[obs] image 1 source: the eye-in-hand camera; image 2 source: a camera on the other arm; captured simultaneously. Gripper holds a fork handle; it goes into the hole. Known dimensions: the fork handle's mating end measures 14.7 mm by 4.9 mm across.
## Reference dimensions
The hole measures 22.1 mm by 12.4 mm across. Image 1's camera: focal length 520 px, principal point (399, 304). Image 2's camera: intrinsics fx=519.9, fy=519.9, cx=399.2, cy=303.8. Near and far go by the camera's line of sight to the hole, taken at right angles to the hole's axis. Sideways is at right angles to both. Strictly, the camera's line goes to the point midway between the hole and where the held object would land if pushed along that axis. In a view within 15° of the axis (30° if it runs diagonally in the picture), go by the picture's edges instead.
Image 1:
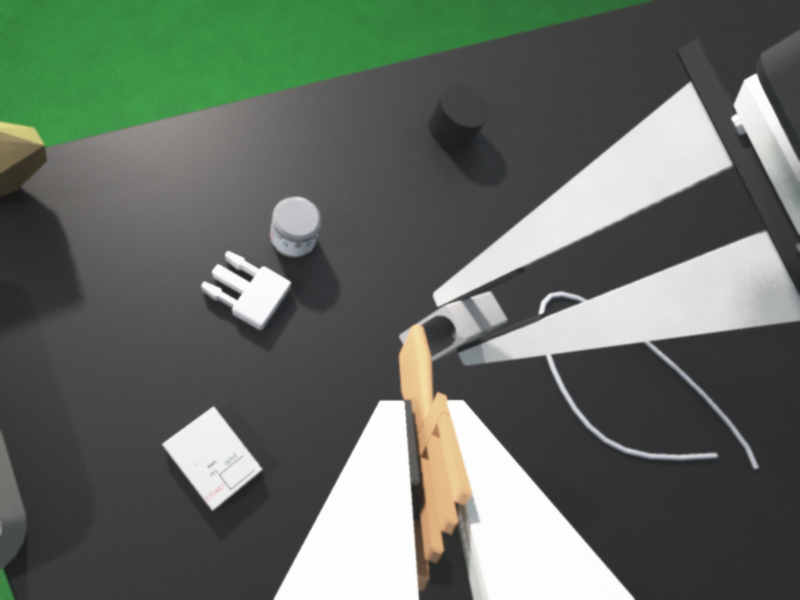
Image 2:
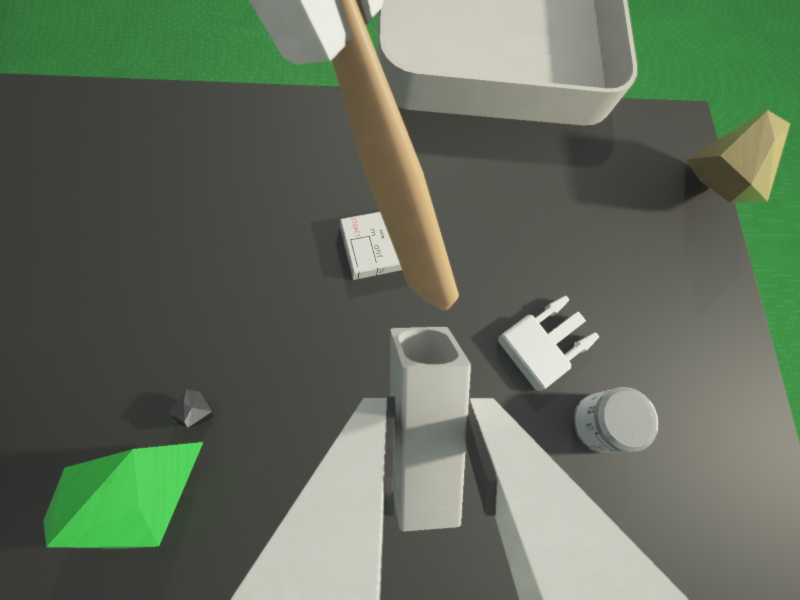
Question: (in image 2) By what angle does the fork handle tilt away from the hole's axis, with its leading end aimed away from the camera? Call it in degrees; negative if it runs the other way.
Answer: 29.9
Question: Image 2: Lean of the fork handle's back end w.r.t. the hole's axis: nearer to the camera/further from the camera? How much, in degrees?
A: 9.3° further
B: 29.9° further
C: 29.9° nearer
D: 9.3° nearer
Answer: C
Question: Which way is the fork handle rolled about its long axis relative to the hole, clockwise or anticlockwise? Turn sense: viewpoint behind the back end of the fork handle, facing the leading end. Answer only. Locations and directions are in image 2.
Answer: anticlockwise
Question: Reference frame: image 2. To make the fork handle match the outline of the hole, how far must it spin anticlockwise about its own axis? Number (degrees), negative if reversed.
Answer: -31.7
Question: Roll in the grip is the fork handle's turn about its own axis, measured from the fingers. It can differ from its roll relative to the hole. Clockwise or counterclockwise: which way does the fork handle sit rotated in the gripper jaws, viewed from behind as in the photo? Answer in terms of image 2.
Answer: Clockwise
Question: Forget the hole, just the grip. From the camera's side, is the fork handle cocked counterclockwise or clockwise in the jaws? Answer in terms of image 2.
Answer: clockwise
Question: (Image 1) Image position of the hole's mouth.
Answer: (431, 337)
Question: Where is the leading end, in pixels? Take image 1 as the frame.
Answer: (411, 340)
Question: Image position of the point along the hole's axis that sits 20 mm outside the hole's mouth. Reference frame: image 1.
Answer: (403, 349)
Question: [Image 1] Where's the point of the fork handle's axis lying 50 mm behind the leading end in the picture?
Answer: (419, 393)
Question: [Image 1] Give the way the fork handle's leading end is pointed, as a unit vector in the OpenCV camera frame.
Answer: [-0.02, -0.21, 0.98]
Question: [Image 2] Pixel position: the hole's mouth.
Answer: (427, 345)
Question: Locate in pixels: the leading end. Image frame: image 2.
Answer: (436, 300)
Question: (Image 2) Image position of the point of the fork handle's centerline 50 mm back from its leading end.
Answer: (367, 98)
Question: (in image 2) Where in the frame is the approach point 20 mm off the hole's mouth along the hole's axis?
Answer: (430, 262)
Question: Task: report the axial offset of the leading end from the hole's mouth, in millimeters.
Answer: 11 mm
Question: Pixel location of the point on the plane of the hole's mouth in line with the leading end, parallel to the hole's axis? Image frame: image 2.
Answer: (434, 342)
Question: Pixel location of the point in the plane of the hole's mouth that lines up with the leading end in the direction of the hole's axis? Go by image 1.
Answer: (425, 335)
